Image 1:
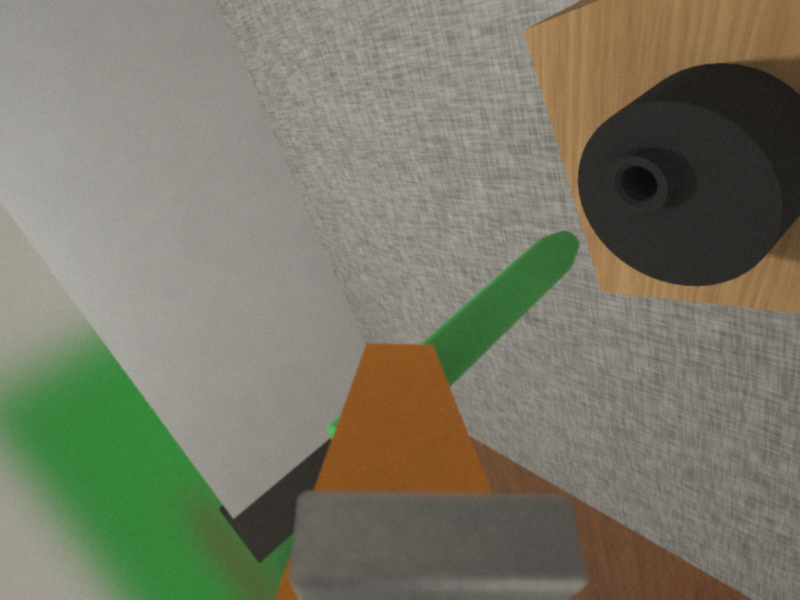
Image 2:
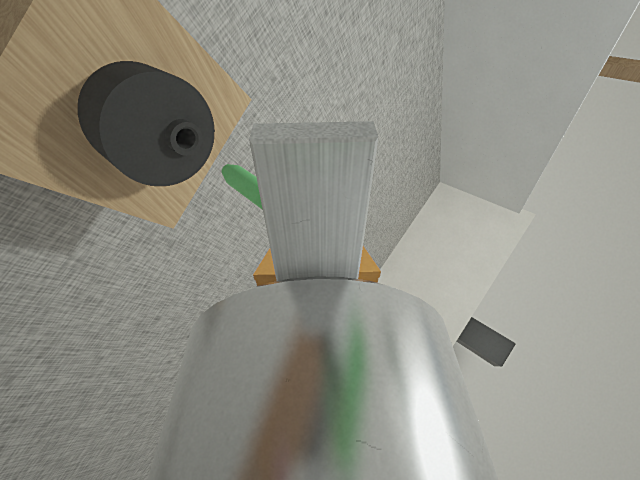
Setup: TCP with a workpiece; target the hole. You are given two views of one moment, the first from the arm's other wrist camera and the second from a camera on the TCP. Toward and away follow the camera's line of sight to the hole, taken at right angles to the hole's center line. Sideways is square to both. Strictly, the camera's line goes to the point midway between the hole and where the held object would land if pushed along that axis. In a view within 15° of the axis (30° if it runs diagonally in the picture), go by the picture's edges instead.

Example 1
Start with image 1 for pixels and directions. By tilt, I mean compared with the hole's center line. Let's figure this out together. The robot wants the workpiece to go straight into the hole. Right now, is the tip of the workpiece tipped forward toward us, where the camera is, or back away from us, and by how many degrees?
Back away from us, 1.9 degrees.
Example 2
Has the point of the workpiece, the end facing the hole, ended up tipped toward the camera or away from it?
Away from it
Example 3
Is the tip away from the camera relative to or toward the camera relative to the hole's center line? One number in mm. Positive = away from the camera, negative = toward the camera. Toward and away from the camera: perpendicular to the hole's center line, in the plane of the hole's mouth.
-4
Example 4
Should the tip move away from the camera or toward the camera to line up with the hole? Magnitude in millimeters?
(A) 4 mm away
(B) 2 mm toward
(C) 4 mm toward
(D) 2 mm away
A
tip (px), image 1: (567, 241)
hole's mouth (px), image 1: (636, 185)
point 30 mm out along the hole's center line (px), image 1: (581, 232)
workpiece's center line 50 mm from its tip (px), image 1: (449, 351)
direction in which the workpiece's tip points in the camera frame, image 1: [0.69, -0.55, 0.47]
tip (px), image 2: (227, 170)
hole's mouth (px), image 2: (187, 139)
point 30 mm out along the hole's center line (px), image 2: (216, 156)
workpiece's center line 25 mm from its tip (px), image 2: (255, 190)
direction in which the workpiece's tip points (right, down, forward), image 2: [-0.71, -0.51, 0.49]
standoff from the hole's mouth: 40 mm
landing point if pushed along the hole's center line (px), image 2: (187, 146)
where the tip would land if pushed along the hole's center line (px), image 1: (644, 177)
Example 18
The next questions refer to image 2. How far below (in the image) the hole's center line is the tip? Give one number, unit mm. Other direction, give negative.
+3
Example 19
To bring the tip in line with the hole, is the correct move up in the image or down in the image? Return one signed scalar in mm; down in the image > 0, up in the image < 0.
-3
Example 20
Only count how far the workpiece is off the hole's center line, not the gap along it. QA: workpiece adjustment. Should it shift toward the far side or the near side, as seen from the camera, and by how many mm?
Near side, 3 mm
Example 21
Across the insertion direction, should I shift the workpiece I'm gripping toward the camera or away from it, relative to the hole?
I should shift it toward the camera.
